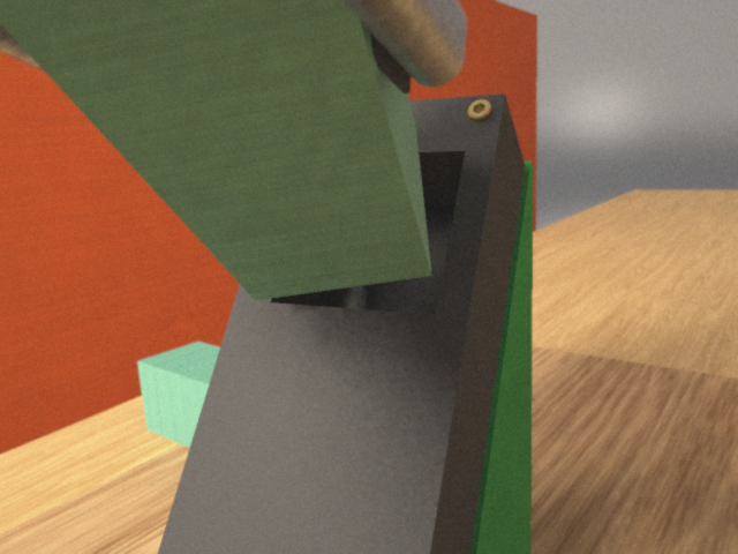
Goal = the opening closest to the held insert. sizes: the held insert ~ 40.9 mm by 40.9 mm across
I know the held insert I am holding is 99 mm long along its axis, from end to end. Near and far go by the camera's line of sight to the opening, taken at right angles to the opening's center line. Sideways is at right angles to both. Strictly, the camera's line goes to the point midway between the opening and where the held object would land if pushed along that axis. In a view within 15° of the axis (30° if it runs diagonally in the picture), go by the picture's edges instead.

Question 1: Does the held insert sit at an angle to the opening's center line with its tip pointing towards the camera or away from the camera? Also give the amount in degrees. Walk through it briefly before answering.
If it were straight, the held insert would be seen about 39° from end-on
It's seen about 34° from end-on
Its tail end leans 39 - 34 = 5° towards the camera, so its tip points away from the camera
Answer: away, 5°
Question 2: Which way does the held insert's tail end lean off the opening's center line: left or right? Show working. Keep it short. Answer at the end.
Tip at [338, 210]
50 mm back along its center line: [265, 60]
If it were straight, that would be at [223, 67]
The difference has a component of 37.6 px right
At about 5.81 px/mm, that's 37.6 / 5.81 = 6.5 mm
Its tail end leans asin(6.5 / 50) = 7° that way, so its tip points left
Answer: right
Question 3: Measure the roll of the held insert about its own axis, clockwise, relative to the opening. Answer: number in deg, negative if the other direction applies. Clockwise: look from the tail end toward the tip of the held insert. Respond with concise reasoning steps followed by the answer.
Across its tip, its midline runs from [256, 223] to [423, 197]
Matched to the opening, that would run from [260, 203] to [422, 218]
So it's rolled about 16° counterclockwise
Answer: -16
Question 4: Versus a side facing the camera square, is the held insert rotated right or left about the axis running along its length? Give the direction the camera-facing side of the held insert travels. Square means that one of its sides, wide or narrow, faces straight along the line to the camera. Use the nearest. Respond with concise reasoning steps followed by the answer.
Across its tip, its midline runs from [256, 223] to [423, 197]
Square to the camera, that would run from [261, 248] to [415, 173]
So it's rolled about 20° left
Answer: left
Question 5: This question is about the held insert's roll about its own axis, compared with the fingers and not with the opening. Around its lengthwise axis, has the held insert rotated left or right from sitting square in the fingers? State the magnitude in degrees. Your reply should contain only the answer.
right, 16°
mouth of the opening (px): [367, 227]
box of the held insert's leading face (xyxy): [254, 127, 431, 300]
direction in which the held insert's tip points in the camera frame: [0.21, 0.42, 0.88]
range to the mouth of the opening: 16.4 cm
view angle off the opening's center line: 37°
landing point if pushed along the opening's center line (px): [355, 232]
